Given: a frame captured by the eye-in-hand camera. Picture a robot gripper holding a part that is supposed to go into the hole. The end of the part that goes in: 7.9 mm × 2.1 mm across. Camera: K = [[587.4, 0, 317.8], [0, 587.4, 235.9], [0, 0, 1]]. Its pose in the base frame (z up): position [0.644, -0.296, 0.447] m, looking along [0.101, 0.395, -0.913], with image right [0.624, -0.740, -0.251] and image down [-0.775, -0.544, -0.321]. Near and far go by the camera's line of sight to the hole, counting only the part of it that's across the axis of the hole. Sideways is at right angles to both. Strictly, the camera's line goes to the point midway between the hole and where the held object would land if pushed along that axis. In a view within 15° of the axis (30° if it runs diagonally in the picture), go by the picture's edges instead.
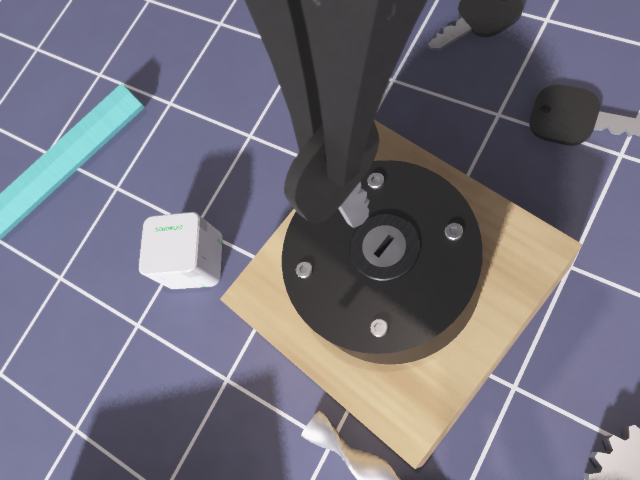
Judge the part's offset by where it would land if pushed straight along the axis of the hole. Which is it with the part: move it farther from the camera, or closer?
Move it farther from the camera, 2.3 mm.

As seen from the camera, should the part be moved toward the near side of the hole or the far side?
far
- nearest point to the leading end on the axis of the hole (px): (365, 207)
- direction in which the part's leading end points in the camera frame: [0.26, 0.32, 0.91]
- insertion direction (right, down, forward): [0.25, 0.32, 0.91]
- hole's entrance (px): (383, 245)

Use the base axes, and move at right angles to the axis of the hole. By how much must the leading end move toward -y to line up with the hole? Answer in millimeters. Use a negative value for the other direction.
-1.2
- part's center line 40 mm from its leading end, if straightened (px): (326, 149)

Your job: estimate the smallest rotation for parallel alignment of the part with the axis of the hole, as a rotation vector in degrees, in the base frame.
[0, 0, 0]

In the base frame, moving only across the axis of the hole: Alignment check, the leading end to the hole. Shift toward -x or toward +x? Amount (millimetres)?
+x, 2.7 mm

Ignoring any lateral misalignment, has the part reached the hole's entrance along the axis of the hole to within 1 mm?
no
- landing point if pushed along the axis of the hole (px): (381, 254)
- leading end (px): (362, 218)
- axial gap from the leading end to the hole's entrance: 32.9 mm
